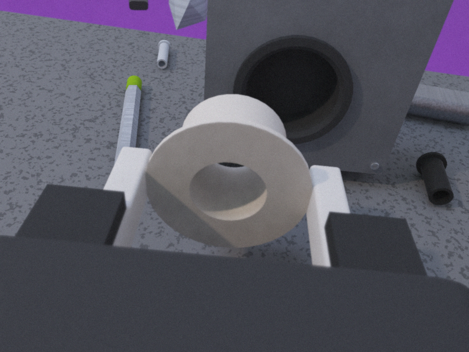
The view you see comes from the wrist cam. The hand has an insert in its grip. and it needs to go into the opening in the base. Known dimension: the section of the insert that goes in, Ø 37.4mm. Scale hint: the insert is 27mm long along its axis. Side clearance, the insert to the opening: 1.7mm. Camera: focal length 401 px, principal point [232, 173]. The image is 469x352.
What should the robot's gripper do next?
Shift the insert 23.2 mm right and 5.3 mm to the far side. Then push it straight in.

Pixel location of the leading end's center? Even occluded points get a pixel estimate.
[233, 141]

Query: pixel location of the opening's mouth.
[292, 96]

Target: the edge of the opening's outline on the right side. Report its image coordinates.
[339, 94]

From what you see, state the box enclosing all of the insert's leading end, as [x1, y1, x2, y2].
[181, 94, 286, 181]

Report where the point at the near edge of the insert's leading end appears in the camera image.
[229, 94]

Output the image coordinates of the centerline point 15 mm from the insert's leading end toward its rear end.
[230, 167]

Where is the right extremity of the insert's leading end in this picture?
[286, 140]

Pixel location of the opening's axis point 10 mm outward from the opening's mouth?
[293, 107]

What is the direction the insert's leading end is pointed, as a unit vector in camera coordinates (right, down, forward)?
[0.06, -0.63, 0.77]

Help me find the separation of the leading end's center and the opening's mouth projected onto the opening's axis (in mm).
41.2

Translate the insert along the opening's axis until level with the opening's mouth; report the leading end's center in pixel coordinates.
[238, 86]

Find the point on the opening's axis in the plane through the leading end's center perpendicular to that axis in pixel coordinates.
[298, 152]
